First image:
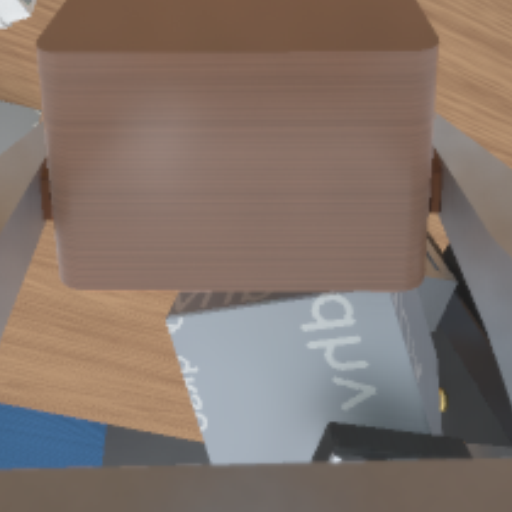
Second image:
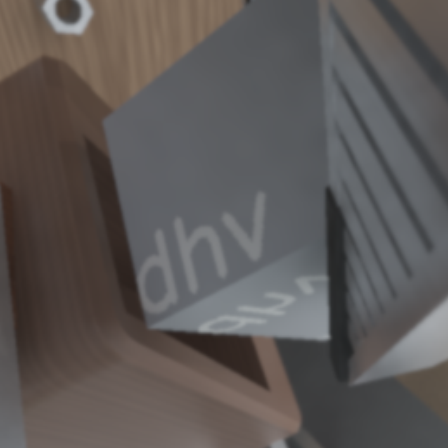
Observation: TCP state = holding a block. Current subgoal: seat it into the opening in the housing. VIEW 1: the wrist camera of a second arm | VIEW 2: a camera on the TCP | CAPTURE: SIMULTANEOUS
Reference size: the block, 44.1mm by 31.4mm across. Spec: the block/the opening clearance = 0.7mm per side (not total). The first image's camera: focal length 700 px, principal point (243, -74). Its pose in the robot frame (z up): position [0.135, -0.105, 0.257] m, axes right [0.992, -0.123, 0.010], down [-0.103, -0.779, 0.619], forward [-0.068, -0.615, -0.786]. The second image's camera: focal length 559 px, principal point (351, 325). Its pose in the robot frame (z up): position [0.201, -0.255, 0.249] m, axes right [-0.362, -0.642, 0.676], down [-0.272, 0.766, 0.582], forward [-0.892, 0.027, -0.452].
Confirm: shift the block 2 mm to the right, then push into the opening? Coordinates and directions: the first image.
No. That move goes the wrong way. Tilt the block's rear end 16° to the left and 11° away from the viewer, pivoting on its leading end. Roll it 10° clockwise, as seen from its rear end. Shift the block 2 mm to the left. Then guide it straight in.
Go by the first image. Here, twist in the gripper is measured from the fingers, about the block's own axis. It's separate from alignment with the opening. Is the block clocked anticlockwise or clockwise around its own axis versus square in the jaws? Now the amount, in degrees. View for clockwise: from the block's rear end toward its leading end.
anticlockwise, 22°
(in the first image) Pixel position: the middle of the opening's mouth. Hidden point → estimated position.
(273, 214)
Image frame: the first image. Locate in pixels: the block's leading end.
(284, 253)
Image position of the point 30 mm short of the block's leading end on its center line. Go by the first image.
(325, 386)
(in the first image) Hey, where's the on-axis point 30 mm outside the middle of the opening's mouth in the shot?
(273, 333)
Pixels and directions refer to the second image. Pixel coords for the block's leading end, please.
(230, 249)
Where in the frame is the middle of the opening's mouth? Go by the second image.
(190, 281)
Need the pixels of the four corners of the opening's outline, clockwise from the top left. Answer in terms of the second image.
(83, 133), (226, 263), (271, 392), (125, 311)
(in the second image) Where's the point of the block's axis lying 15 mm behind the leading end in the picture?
(300, 210)
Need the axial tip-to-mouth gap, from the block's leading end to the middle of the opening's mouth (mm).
10 mm
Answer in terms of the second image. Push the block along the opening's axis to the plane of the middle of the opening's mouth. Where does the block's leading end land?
(182, 275)
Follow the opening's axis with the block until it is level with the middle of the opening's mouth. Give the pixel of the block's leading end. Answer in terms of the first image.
(284, 214)
